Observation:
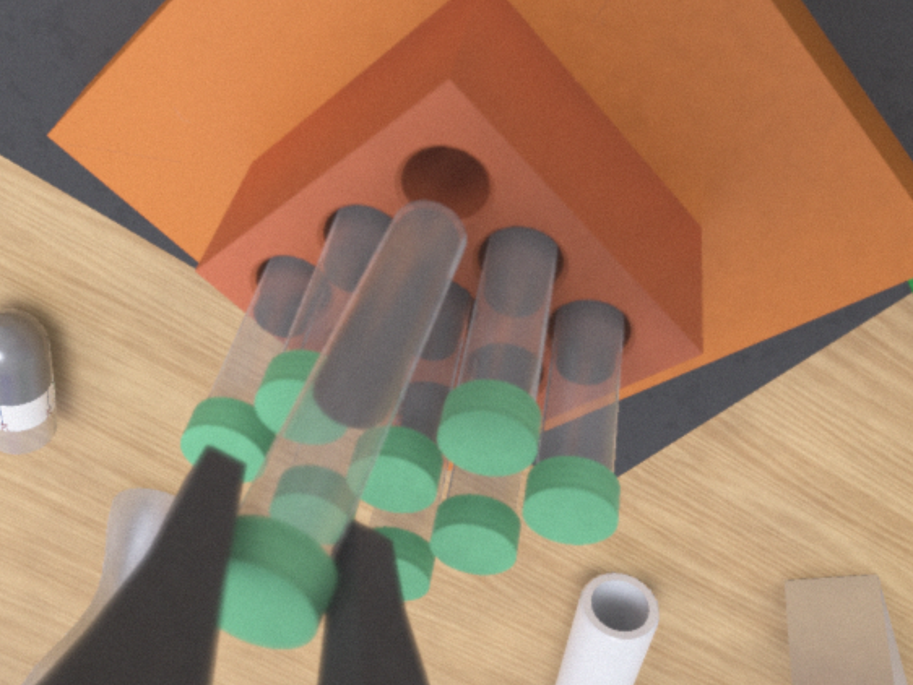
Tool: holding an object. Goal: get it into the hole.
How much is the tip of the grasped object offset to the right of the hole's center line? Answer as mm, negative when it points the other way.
0
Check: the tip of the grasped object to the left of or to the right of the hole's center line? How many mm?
0 mm
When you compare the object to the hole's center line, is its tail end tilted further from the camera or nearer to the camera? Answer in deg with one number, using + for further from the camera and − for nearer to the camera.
-4.4
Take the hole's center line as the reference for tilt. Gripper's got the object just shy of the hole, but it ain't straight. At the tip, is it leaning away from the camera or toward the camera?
Away
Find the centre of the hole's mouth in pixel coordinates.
x=444, y=188
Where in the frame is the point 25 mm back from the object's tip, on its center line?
x=391, y=313
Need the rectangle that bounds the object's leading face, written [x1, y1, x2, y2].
[397, 201, 463, 260]
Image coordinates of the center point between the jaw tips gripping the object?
x=290, y=505
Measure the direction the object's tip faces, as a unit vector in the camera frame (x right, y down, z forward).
[0.30, -0.63, 0.72]
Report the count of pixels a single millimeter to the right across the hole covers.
5.3
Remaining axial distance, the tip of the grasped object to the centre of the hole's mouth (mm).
12 mm
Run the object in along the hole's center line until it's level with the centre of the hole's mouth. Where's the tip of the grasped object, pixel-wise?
x=441, y=191
